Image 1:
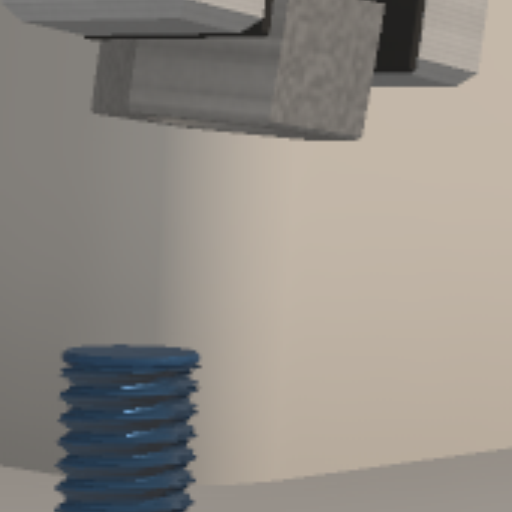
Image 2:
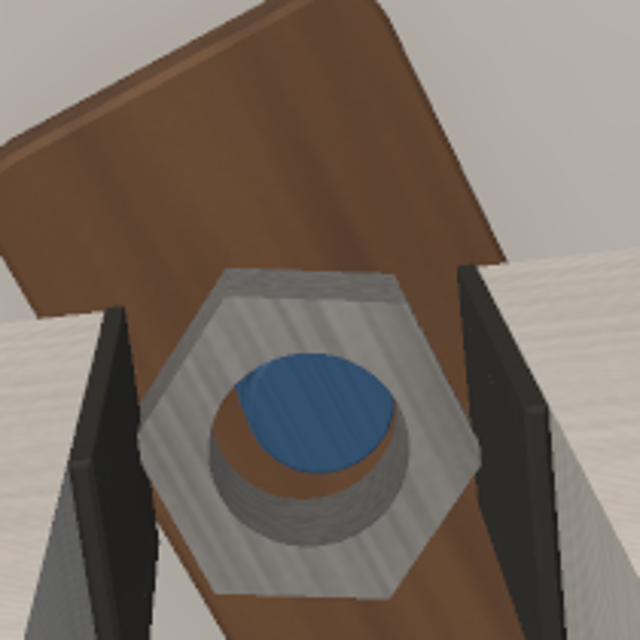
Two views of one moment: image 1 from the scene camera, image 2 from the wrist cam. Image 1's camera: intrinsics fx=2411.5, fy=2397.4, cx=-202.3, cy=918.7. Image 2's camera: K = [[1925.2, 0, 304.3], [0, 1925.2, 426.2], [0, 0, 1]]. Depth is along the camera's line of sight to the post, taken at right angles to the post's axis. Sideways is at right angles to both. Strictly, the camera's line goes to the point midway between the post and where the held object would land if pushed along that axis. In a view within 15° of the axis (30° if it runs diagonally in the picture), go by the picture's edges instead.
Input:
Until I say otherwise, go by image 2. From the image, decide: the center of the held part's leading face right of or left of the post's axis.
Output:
Left
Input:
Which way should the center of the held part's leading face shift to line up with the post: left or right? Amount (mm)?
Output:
Right, 1.4 mm
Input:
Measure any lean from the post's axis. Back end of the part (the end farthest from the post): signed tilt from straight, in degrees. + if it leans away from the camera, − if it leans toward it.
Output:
-5.0°
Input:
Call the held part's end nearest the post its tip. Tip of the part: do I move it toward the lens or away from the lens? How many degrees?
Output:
Toward the lens, 5.0°
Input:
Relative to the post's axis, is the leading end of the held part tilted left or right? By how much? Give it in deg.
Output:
Right, 4.2°
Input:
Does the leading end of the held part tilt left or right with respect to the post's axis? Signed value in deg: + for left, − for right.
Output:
-4.2
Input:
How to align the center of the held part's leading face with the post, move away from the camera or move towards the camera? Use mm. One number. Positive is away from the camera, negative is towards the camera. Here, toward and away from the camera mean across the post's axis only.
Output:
6.4
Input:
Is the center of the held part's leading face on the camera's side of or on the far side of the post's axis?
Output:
Camera's side
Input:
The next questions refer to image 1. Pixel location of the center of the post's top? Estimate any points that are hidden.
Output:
[130, 351]
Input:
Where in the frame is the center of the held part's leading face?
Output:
[223, 126]
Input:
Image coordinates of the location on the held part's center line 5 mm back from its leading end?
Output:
[233, 61]
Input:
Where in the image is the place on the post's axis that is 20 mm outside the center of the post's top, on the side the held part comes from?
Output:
[142, 98]
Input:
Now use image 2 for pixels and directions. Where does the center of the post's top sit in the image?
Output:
[322, 404]
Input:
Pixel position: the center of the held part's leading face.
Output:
[303, 410]
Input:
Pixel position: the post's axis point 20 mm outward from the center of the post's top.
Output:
[366, 490]
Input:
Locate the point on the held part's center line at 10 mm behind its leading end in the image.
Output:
[309, 450]
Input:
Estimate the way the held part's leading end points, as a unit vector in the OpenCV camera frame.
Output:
[-0.04, -0.26, 0.97]
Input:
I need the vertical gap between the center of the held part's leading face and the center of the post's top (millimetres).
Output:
17.8 mm
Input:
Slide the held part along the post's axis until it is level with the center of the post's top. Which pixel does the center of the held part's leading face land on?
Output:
[271, 342]
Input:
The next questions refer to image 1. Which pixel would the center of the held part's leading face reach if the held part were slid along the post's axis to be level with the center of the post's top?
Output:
[210, 352]
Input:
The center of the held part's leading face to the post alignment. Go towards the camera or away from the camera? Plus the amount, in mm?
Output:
Away, 0.3 mm
